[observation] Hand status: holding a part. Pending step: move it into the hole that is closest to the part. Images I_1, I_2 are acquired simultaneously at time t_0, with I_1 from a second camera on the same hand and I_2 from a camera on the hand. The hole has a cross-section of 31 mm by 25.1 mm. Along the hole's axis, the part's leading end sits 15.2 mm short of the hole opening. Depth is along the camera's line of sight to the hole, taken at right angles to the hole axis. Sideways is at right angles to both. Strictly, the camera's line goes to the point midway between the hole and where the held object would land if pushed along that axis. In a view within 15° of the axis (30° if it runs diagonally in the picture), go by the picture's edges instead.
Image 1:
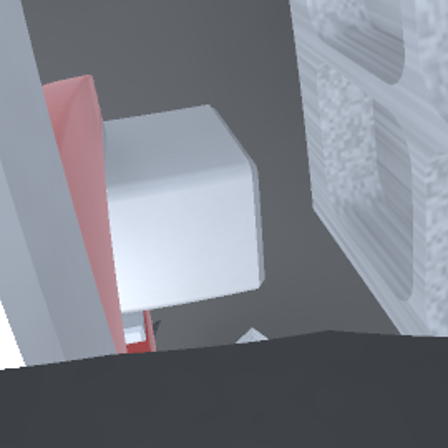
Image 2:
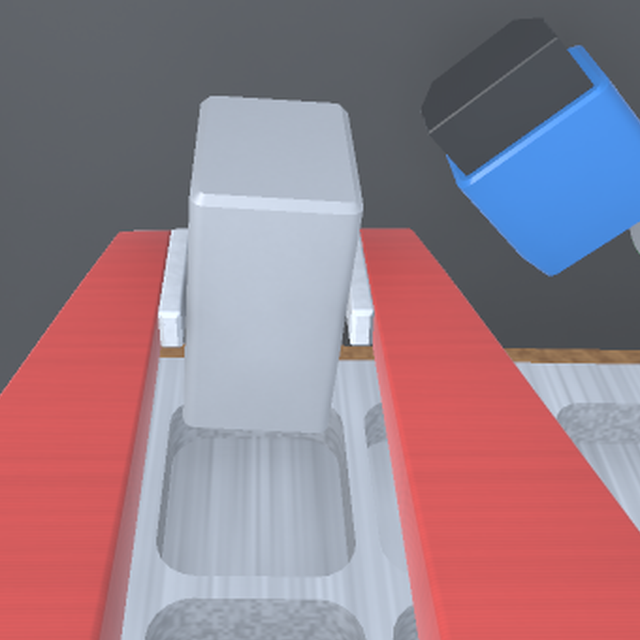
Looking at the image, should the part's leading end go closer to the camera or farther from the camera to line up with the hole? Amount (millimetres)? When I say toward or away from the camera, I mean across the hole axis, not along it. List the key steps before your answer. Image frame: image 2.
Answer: Image 2: leading end at (255, 367), hole at (256, 477)
Image 1: leading end at (238, 189), hole at (360, 175)
Let g be the gap along the axis, d the offset away from image 2's camera, and s the offset to the right in image 2
s ≈ -0.4 mm
In image 2 it looks 14.0 mm out along the axis: 0.67 g + 0.74 d = 14.0
In image 1 it looks 15.9 mm out along the axis: 0.95 g + 0.27 d - 0.15 s = 15.9
Solving: g = 15.2 mm, d = 5.1 mm
Answer: 5.1 mm closer

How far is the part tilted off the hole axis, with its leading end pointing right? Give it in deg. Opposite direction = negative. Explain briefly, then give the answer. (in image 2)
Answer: Leading end at (255, 367)
30 mm back along its center line: (273, 172)
If it were straight, that would be at (260, 166)
The difference has a component of 13.4 px right
At about 8.84 px/mm, that's 13.4 / 8.84 = 1.5 mm
Its tail end leans asin(1.5 / 30) = 3° that way, so its leading end points left
Answer: -3

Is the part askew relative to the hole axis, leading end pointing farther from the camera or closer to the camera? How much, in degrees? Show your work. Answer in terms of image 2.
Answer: If it were straight, the part would be seen about 49° from end-on
It's seen about 46° from end-on
Its tail end leans 49 - 46 = 3° closer to the camera, so its leading end points farther from the camera
Answer: 3 degrees farther
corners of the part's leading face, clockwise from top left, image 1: (215, 108), (257, 167), (264, 281), (224, 205)
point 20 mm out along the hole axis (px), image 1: (209, 212)
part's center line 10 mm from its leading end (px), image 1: (163, 203)
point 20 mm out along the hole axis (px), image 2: (259, 365)
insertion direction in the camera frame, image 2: [-0.02, 0.84, 0.54]
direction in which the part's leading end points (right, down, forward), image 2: [-0.07, 0.82, 0.57]
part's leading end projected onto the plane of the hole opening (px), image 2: (253, 449)
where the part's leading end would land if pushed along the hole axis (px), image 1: (347, 162)
